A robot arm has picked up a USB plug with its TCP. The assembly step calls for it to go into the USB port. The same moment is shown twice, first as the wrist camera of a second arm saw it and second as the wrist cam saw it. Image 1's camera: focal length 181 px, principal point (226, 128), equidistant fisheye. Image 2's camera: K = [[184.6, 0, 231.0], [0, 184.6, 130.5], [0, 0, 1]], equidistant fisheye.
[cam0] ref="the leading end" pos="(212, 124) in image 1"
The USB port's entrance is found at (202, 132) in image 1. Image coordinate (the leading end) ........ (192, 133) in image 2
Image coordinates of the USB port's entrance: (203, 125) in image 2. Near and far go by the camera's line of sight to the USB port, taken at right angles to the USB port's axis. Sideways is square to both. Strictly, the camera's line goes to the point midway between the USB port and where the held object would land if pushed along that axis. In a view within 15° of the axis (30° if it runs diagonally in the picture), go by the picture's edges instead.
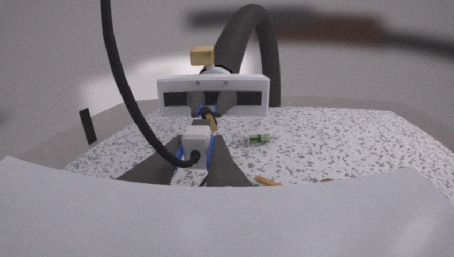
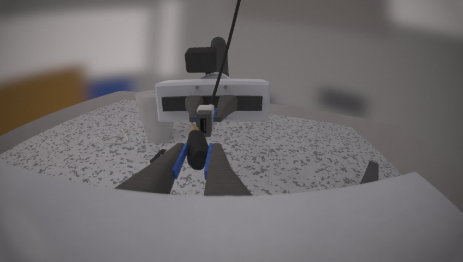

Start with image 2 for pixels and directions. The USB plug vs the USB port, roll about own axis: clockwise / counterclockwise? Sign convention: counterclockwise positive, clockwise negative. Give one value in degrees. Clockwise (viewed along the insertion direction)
-20

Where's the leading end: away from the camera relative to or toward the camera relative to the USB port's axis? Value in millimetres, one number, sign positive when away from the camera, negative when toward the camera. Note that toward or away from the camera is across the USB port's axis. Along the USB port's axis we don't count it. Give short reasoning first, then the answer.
Image 2: leading end at (192, 133), USB port at (203, 125)
Image 1: leading end at (212, 124), USB port at (202, 132)
Let g be the gap along the axis, d the offset away from image 2's camera, and s the offset to the right in image 2
s ≈ -5.1 mm
In image 2 it looks 7.9 mm out along the axis: 0.35 g + 0.94 d + 0.05 s = 7.9
In image 1 it looks 8.0 mm out along the axis: 0.42 g - 0.66 d - 0.62 s = 8.0
Solving: g = 15.9 mm, d = 2.8 mm
=> +2.8

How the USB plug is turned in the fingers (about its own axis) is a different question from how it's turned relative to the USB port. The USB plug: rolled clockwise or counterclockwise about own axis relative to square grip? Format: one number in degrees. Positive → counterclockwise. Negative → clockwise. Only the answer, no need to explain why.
-20

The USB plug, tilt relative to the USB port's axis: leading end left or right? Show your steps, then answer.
Leading end at (192, 133)
30 mm back along its center line: (198, 155)
If it were straight, that would be at (183, 153)
The difference has a component of 14.2 px right
At about 1.76 px/mm, that's 14.2 / 1.76 = 8.1 mm
Its rear end leans asin(8.1 / 30) = 16° that way, so its leading end points left
=> left

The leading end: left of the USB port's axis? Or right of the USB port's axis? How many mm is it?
left, 5.1 mm

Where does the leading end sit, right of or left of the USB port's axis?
left
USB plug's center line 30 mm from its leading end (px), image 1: (206, 115)
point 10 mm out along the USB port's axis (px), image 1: (204, 126)
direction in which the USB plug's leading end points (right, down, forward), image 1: [0.27, 0.31, -0.91]
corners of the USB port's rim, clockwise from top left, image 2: (199, 118), (205, 118), (206, 133), (200, 133)
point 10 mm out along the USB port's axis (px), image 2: (201, 130)
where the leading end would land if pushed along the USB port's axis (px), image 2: (196, 126)
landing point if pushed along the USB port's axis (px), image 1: (210, 133)

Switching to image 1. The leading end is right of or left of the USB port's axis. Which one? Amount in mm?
right, 5.7 mm

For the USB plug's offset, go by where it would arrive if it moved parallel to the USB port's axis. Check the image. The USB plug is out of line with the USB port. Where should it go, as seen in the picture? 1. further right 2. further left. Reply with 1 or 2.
2
